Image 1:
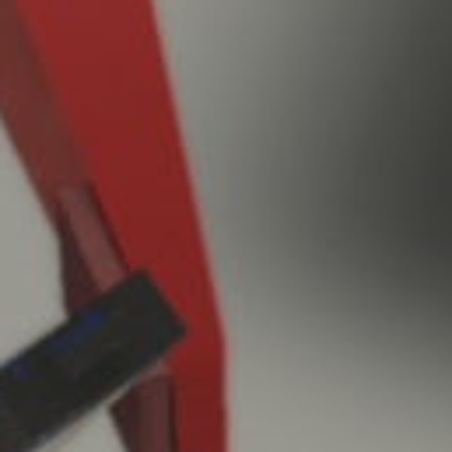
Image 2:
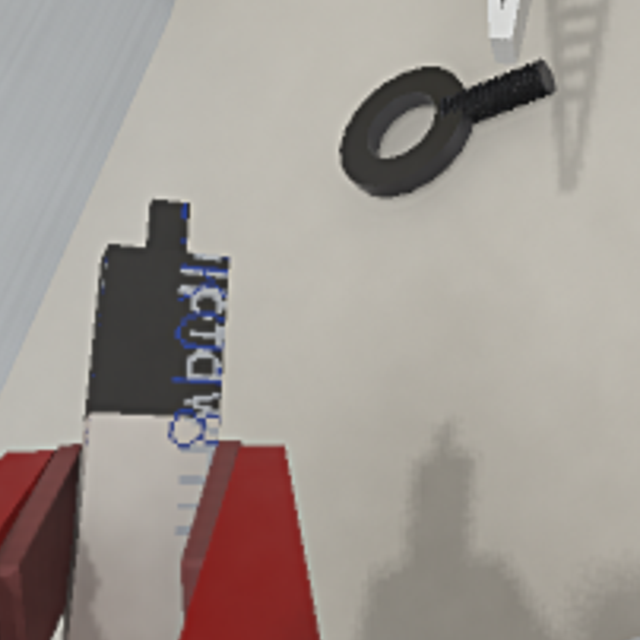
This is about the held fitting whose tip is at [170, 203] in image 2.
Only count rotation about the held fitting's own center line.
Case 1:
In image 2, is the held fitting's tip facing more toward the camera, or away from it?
Away
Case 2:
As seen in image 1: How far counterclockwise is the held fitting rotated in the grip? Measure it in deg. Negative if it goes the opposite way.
21
